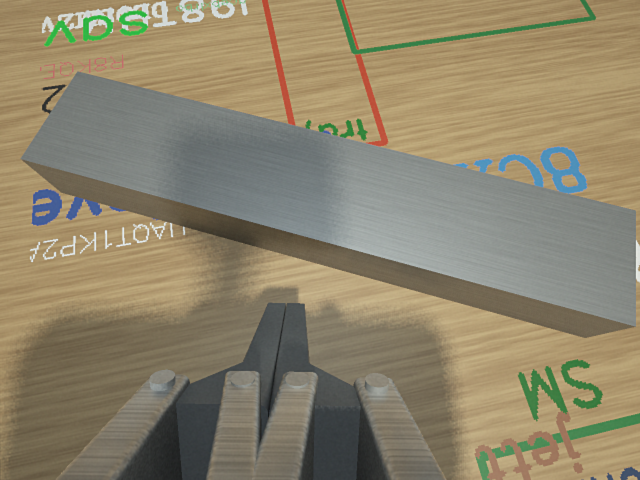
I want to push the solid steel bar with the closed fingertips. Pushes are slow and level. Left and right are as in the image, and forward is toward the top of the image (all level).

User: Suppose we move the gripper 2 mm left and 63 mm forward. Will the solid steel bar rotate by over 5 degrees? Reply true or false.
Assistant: true
